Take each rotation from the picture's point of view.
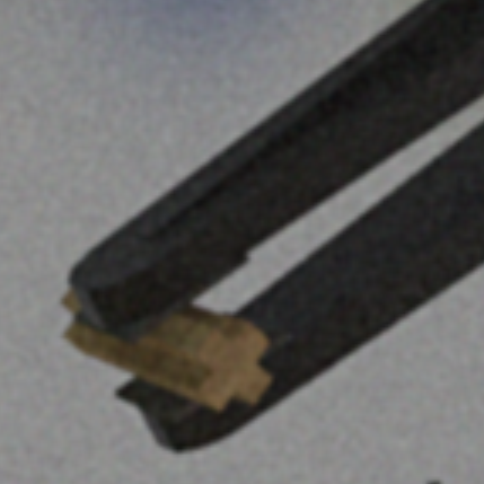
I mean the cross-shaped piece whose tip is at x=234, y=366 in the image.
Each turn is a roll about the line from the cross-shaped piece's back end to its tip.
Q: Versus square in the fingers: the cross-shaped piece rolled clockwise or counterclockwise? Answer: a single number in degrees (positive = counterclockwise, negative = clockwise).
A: 20
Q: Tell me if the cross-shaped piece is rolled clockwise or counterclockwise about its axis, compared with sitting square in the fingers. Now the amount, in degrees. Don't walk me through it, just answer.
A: 20° counterclockwise
